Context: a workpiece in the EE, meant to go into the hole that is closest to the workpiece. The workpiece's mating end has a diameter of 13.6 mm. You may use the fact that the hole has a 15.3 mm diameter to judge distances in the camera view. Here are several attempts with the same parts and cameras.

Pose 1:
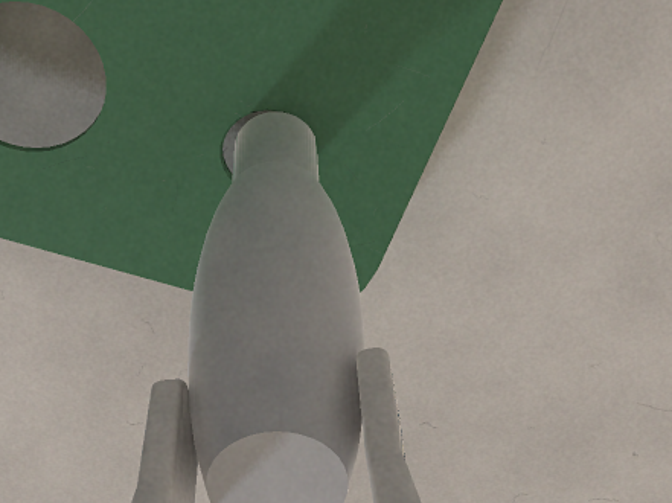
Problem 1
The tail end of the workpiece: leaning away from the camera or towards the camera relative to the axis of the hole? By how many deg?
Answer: 0 deg

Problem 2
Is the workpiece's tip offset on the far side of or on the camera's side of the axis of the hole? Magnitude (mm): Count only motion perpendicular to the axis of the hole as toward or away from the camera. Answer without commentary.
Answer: camera's side, 2 mm

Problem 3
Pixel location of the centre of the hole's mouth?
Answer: [268, 153]

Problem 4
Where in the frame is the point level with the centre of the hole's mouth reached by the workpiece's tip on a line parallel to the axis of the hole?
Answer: [275, 143]

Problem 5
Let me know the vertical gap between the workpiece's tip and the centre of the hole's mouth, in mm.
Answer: 1 mm

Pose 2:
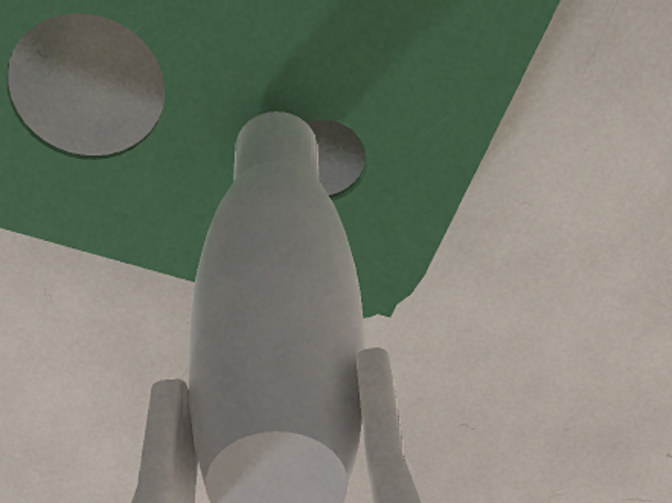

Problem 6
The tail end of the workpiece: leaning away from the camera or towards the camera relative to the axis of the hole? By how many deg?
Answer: 0 deg

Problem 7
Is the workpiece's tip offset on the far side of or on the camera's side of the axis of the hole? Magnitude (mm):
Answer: camera's side, 5 mm

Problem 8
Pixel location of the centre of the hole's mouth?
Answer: [321, 161]

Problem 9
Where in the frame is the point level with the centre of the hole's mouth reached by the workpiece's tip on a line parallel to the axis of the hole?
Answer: [276, 135]

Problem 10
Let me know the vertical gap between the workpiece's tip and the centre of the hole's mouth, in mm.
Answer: 4 mm
